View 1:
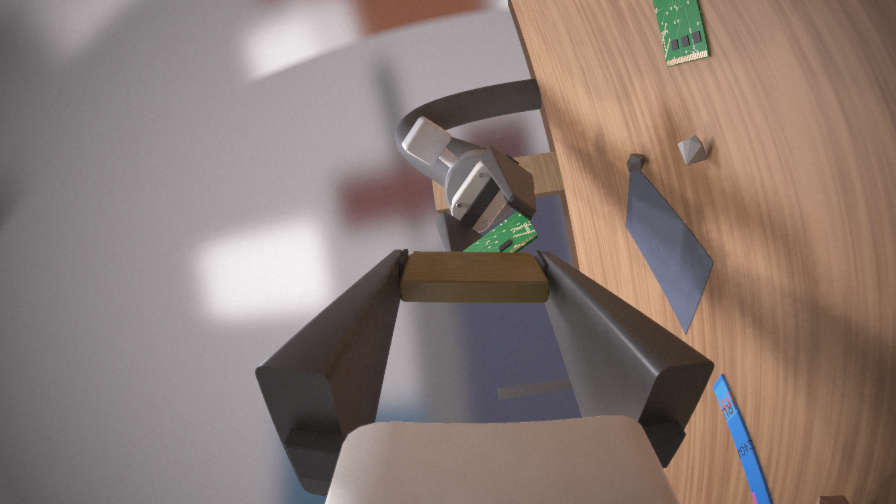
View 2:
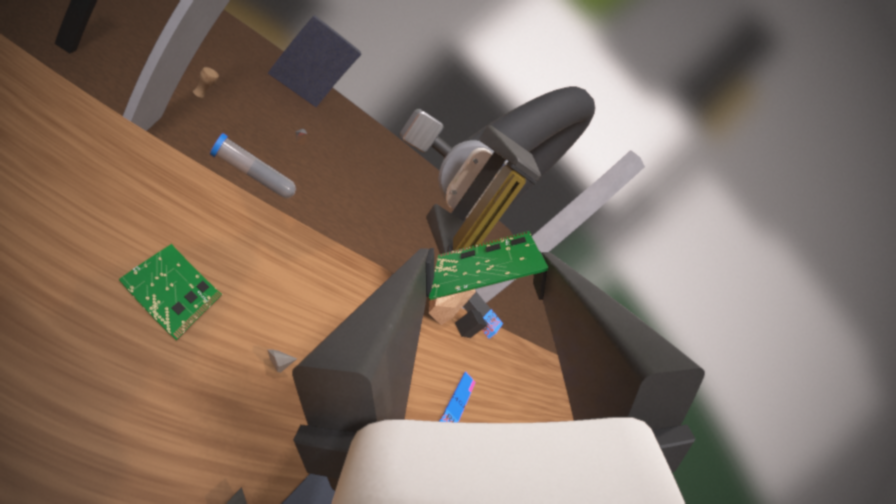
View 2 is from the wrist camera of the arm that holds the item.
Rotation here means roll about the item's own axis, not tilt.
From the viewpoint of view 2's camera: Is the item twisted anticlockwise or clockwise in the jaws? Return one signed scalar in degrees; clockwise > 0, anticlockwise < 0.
-17
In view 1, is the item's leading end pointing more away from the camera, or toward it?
Toward
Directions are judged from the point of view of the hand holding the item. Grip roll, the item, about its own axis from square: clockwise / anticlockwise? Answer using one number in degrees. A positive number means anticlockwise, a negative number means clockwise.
17
